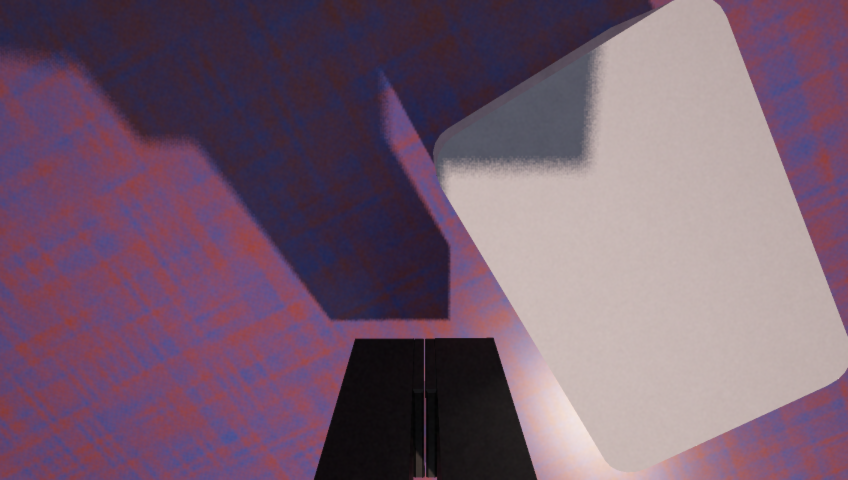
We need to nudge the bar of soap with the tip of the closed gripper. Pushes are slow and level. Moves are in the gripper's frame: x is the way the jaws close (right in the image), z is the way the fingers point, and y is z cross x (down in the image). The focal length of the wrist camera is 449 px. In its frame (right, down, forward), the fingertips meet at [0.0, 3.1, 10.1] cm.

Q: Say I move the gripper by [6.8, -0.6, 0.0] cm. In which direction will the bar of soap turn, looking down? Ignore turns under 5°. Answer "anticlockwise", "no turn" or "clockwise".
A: anticlockwise
